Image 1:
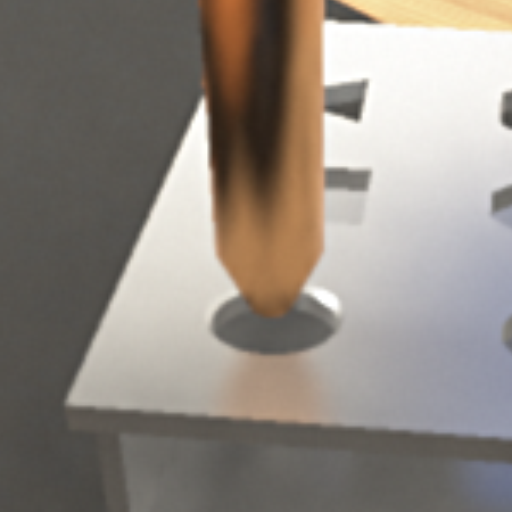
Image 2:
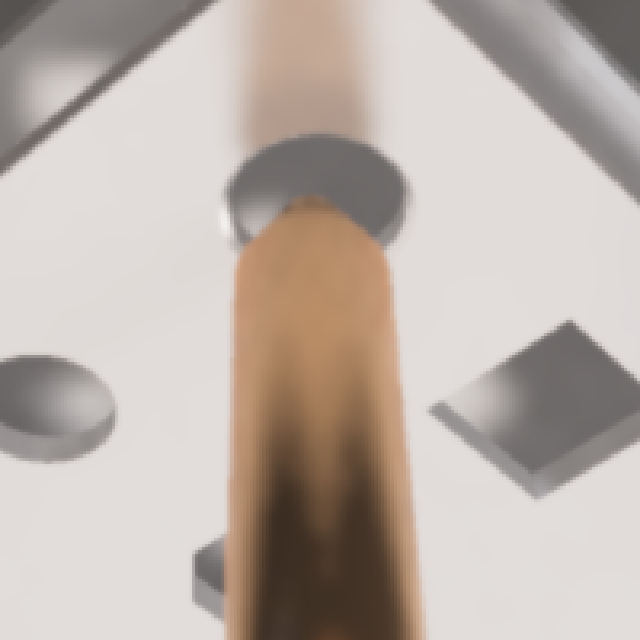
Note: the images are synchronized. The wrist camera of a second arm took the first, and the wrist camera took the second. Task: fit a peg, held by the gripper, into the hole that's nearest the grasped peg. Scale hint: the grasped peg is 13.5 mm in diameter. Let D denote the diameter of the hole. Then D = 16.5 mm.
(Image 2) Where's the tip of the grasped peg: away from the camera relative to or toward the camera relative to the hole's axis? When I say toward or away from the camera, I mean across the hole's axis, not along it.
toward

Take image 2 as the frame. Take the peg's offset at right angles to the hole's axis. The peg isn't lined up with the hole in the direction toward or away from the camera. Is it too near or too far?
Too near

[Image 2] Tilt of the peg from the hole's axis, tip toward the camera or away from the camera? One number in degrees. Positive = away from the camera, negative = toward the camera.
0

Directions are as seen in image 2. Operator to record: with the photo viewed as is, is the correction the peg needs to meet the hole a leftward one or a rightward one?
Rightward

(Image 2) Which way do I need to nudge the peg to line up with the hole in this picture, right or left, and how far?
Right, 1 mm
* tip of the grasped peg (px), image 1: (270, 305)
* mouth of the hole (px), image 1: (274, 316)
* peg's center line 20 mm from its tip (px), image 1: (266, 155)
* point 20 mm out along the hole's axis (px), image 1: (270, 170)
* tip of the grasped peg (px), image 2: (310, 219)
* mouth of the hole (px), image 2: (317, 212)
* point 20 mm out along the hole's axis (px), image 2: (324, 369)
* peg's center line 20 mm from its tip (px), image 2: (315, 380)
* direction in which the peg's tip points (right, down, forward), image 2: [0.01, -0.54, 0.84]
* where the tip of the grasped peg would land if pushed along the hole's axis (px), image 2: (309, 203)
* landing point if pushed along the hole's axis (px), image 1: (271, 321)
